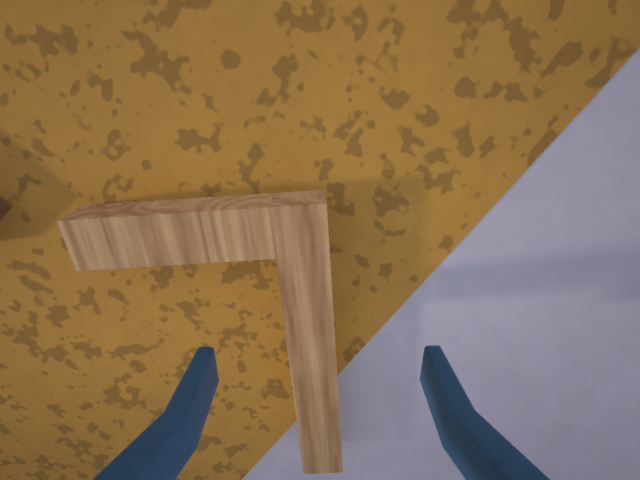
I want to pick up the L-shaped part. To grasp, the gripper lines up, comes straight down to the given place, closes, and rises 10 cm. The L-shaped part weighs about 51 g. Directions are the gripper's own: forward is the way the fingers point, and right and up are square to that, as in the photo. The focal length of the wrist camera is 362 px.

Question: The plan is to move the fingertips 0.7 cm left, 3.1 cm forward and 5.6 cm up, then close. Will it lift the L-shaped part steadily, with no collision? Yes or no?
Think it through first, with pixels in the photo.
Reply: Open fingertips: [200, 194] and [398, 193]
Their height above the table: 0.9 cm
Way in: a finger hits the L-shaped part at [177, 213].
Answer: No

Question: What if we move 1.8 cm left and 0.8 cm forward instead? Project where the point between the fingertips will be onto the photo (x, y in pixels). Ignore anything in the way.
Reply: [274, 349]

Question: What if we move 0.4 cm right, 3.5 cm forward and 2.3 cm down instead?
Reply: [327, 349]

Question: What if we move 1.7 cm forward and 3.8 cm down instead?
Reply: [319, 402]

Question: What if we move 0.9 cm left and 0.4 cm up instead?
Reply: [295, 356]

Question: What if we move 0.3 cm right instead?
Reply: [328, 364]
